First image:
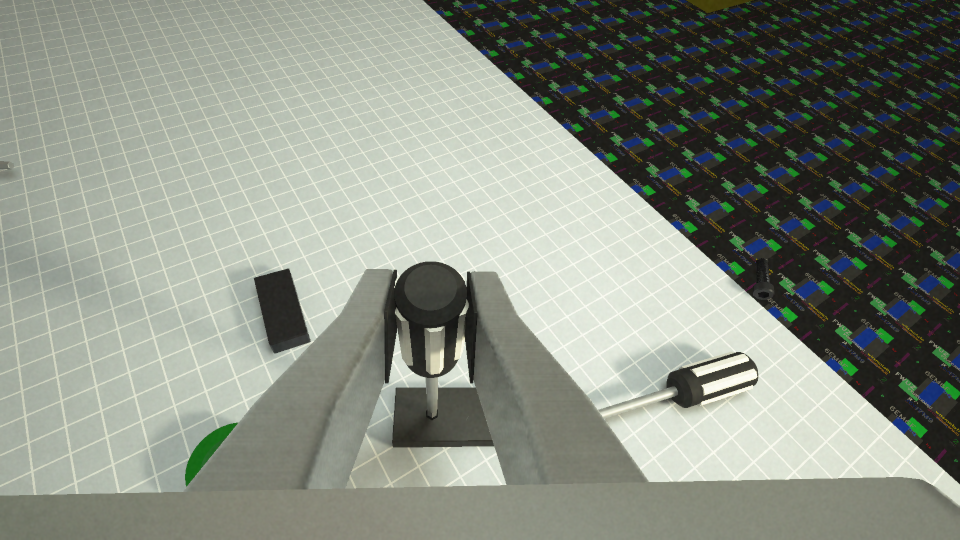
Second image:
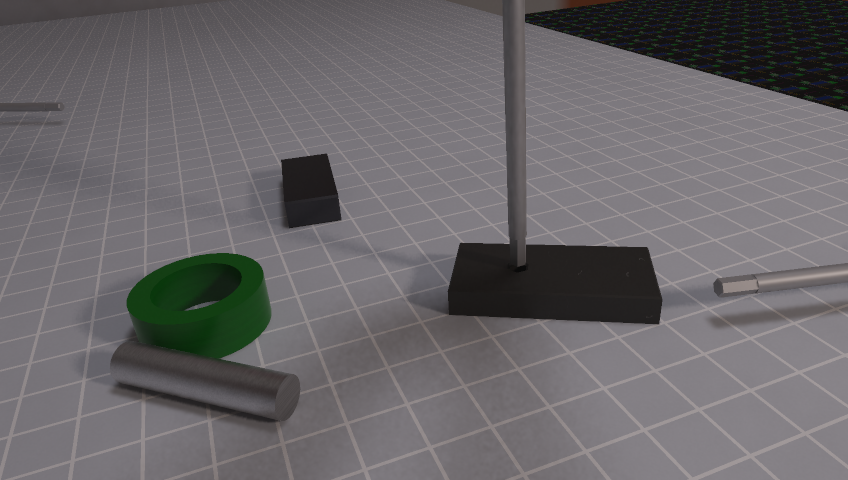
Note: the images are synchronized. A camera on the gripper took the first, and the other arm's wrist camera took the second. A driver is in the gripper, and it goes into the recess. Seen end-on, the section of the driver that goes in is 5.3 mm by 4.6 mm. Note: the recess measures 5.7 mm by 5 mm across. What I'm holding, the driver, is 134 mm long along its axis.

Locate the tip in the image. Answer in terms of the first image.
(432, 412)
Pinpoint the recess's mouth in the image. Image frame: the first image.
(432, 413)
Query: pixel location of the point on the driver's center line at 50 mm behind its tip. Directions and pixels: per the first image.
(431, 382)
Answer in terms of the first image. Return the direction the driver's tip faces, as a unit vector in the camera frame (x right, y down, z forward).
[-0.08, 0.51, 0.85]
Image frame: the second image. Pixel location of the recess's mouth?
(517, 266)
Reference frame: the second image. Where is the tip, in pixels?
(518, 262)
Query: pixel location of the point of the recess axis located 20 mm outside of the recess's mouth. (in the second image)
(518, 206)
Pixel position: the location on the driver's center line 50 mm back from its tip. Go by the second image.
(515, 106)
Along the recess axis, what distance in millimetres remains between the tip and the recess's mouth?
1 mm
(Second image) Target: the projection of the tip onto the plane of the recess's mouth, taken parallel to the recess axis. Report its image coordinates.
(518, 266)
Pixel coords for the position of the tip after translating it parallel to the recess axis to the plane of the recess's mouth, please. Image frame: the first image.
(432, 413)
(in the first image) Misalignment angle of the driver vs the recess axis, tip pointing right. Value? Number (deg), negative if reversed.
1
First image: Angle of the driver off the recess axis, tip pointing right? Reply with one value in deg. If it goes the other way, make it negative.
1
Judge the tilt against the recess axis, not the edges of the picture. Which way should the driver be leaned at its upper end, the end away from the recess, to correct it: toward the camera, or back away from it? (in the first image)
Back away from it
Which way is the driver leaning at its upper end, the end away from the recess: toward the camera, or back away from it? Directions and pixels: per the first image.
Toward the camera
